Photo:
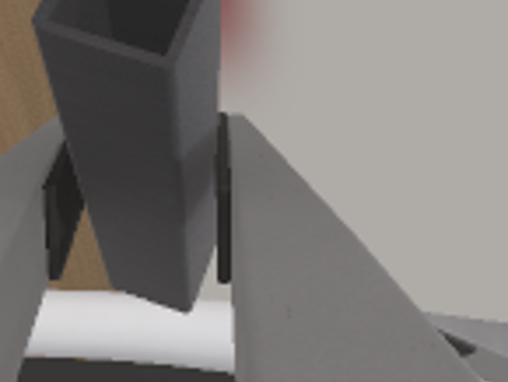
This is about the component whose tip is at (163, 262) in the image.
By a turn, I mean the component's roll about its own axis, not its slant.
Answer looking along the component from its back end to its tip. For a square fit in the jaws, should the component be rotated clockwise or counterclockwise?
Counterclockwise
